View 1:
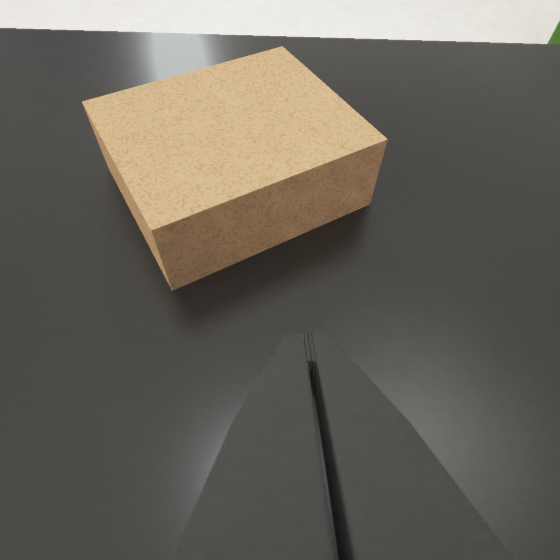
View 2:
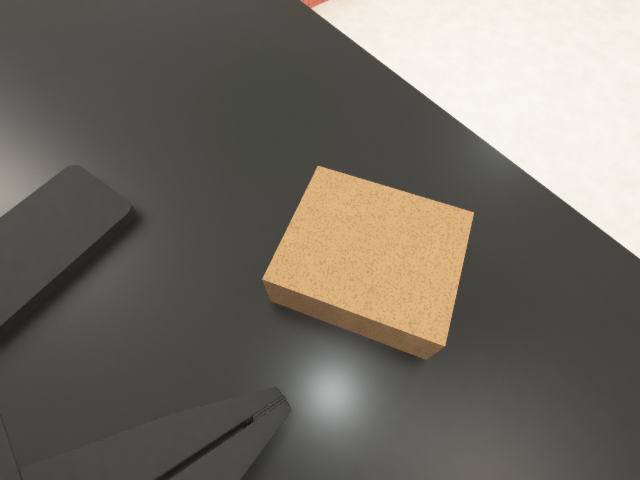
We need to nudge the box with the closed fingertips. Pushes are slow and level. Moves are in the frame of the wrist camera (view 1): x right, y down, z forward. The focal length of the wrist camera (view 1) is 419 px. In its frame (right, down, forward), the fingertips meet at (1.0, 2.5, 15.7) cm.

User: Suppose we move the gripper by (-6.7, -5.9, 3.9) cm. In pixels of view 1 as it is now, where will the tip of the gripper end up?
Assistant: (158, 208)

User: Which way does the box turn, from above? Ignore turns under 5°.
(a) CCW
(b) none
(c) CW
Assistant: c

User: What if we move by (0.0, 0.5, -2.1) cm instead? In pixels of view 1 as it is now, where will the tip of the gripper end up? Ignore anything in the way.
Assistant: (310, 372)

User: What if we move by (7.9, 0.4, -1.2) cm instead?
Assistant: (536, 364)

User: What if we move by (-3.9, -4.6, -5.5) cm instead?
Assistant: (159, 195)

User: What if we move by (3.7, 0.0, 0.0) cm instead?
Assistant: (405, 347)

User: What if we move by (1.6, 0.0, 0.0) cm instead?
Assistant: (349, 347)
